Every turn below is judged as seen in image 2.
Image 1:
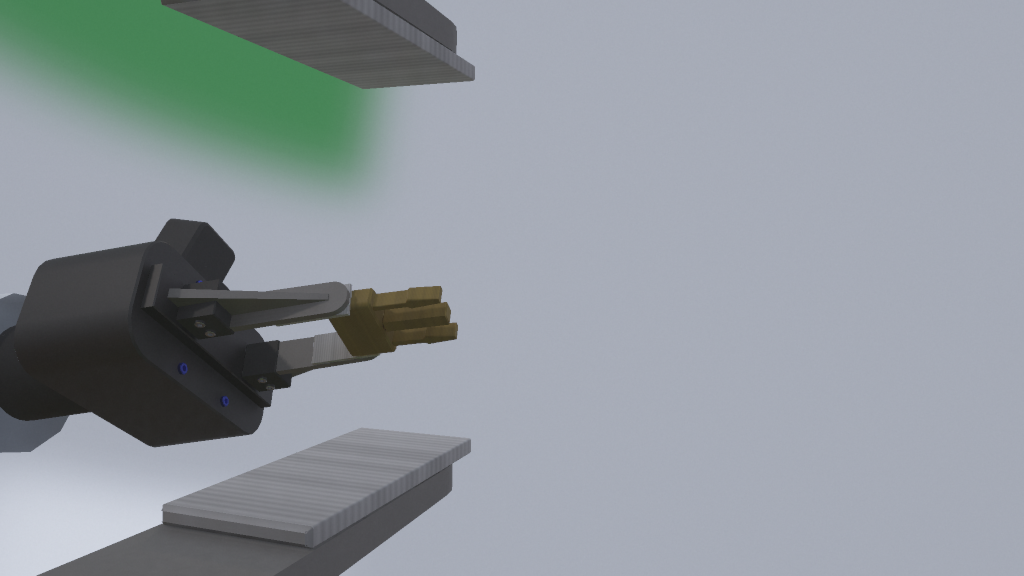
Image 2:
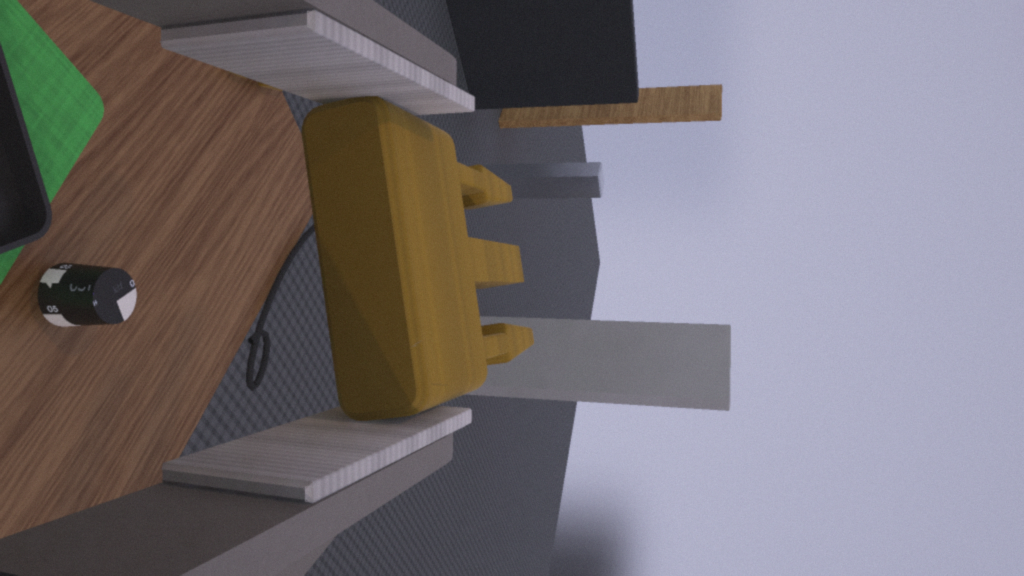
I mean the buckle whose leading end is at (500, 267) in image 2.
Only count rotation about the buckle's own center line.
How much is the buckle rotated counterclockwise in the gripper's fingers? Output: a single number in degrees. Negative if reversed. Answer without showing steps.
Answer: 10
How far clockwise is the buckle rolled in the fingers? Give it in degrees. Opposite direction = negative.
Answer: -10
